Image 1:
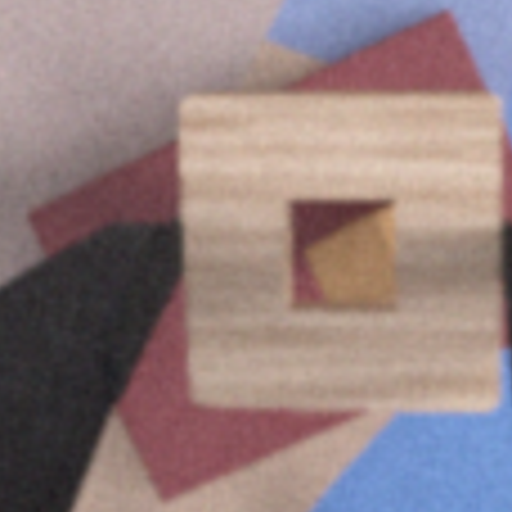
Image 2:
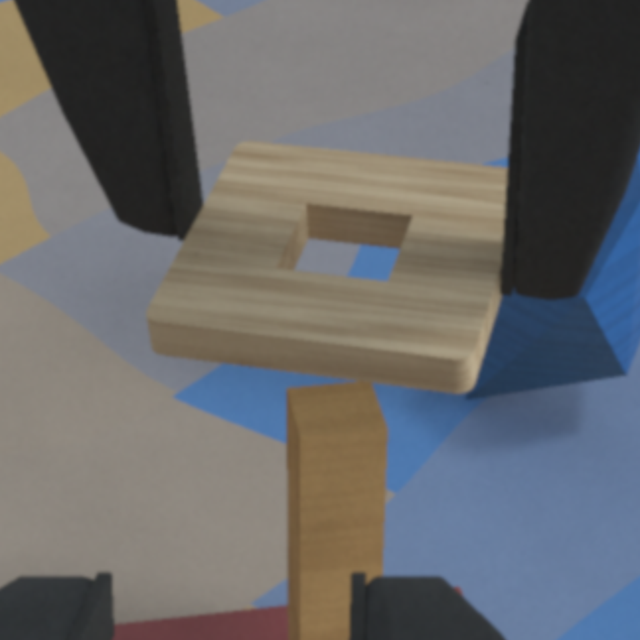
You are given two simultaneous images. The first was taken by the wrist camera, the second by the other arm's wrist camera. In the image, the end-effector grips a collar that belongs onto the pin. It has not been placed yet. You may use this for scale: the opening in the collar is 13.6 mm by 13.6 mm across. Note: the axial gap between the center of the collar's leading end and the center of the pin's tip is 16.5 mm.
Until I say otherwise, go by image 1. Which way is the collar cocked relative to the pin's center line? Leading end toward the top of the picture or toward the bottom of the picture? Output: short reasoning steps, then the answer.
Leading end at (345, 247)
10 mm back along its center line: (334, 264)
If it were straight, that would be at (336, 253)
The difference has a component of 11.1 px toward the bottom of the picture
At about 8.59 px/mm, that's 11.1 / 8.59 = 1.3 mm
Its back end leans asin(1.3 / 10) = 7° that way, so its leading end points toward the top of the picture
=> up
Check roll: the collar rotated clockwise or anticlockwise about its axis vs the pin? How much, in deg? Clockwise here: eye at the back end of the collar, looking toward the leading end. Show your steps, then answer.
Across its leading end, its midline runs from (194, 245) to (501, 248)
Matched to the pin, that would run from (210, 309) to (486, 182)
So it's rolled about 25° clockwise
=> clockwise, 25°
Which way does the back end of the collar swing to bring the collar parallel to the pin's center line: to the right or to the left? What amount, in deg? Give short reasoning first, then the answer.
Leading end at (345, 247)
10 mm back along its center line: (334, 264)
If it were straight, that would be at (336, 253)
The difference has a component of 2.6 px to the left
At about 8.5 px/mm, that's 2.6 / 8.5 = 0.3 mm
Its back end leans asin(0.3 / 10) = 2° that way, so its leading end points to the right
=> right, 2°
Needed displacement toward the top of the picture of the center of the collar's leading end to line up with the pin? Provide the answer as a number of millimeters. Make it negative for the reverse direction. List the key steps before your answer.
Leading end at (345, 247), pin at (357, 271)
Gap along the axis ≈ 16.5 mm
Pushed straight on, it lands at (357, 237)
Its miss has a component of 33.2 px toward the top of the picture
Scale that way ≈ 7.37 px/mm
Offset = 33.2 / 7.37 = 4.5 mm
=> -4.5
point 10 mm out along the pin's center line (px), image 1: (350, 278)
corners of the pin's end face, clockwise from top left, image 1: (304, 251), (377, 216), (411, 291), (338, 324)
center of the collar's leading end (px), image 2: (347, 276)
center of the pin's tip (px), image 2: (336, 407)
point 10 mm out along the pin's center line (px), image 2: (337, 340)
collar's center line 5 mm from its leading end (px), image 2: (345, 243)
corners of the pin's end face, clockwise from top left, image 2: (286, 387), (370, 380), (388, 428), (300, 436)
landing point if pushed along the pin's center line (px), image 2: (345, 388)
